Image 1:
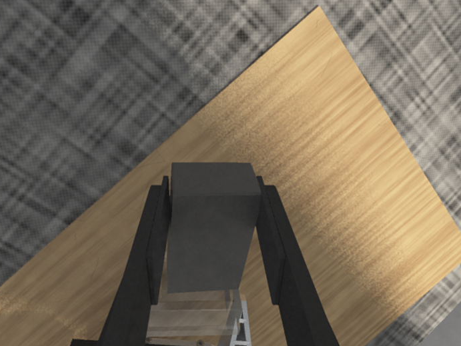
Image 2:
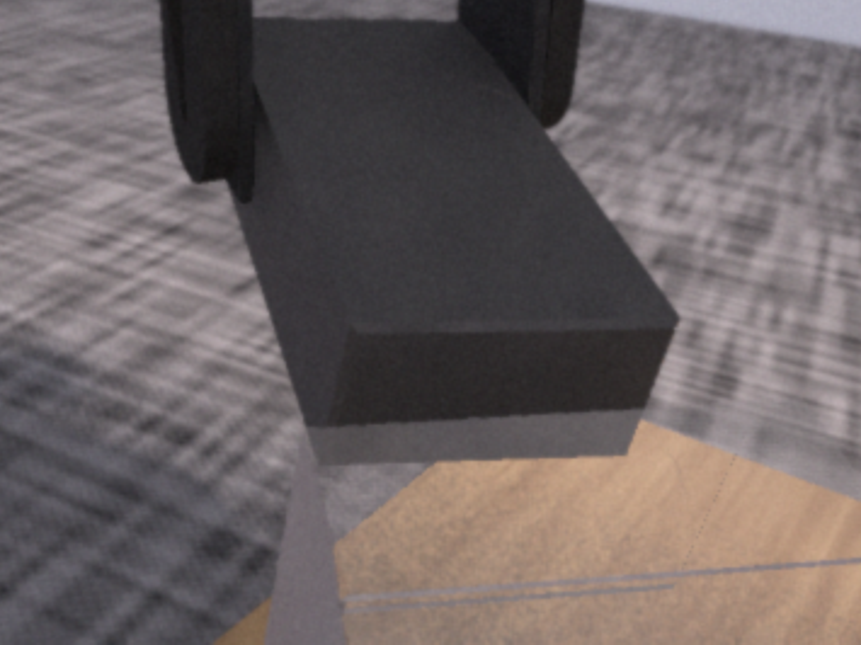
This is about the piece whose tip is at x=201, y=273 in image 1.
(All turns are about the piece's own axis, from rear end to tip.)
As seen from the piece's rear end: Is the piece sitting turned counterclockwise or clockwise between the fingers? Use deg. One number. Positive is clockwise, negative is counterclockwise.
-7
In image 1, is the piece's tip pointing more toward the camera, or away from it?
Away
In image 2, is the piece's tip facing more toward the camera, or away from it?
Toward
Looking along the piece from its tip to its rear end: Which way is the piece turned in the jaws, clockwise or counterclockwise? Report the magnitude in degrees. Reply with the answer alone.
Clockwise, 7 deg
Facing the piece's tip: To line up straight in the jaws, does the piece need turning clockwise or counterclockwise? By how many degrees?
Counterclockwise, 7 deg
